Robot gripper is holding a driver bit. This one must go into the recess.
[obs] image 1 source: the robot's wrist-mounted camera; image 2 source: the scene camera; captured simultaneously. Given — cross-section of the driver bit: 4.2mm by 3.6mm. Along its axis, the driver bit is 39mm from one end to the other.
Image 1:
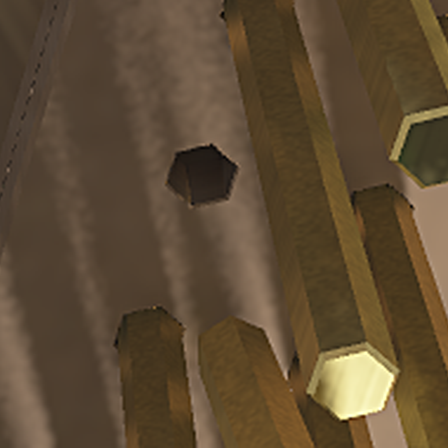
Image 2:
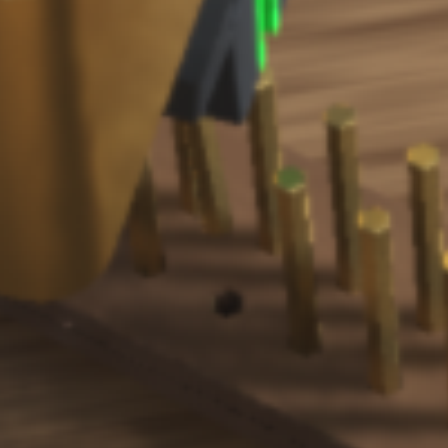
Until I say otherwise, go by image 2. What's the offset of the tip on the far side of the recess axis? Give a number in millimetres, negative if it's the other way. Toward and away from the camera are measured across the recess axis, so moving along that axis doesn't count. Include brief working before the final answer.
Image 2: tip at (218, 226), recess at (227, 303)
Image 1: tip at (230, 348), recess at (202, 176)
Let g be the gap along the axis, d the offset away from image 2's camera, and s the offset to the right in image 2
s ≈ 0.0 mm
In image 2 it looks 9.6 mm out along the axis: 0.6 g + 0.8 d = 9.6
In image 1 it looks 0.0 mm across the axis (right is positive): 0.97 d + 0.24 s = 0.0
Solving: g = 16.0 mm, d = 0.0 mm
=> 0.0
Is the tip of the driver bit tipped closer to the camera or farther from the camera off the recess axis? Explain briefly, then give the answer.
If it were straight, the driver bit would be seen about 37° from end-on
It's seen about 45° from end-on
Its rear end leans 45 - 37 = 8° farther from the camera, so its tip points closer to the camera
=> Closer
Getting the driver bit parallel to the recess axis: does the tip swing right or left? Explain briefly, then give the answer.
Tip at (218, 226)
10 mm back along its center line: (207, 168)
If it were straight, that would be at (212, 176)
The difference has a component of 4.5 px left
At about 8.1 px/mm, that's 4.5 / 8.1 = 0.6 mm
Its rear end leans asin(0.6 / 10) = 3° that way, so its tip points right
=> Left
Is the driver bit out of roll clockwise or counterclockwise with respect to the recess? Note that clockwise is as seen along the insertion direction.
Counterclockwise
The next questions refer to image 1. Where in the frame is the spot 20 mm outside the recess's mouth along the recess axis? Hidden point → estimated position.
(239, 395)
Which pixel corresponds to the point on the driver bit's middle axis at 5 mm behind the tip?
(251, 402)
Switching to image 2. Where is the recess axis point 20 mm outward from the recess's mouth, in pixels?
(216, 207)
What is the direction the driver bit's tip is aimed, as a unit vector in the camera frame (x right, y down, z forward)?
[0.06, 0.57, 0.82]
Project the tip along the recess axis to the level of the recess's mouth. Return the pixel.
(227, 303)
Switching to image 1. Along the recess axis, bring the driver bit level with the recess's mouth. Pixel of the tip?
(201, 176)
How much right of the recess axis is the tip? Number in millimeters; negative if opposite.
0.0
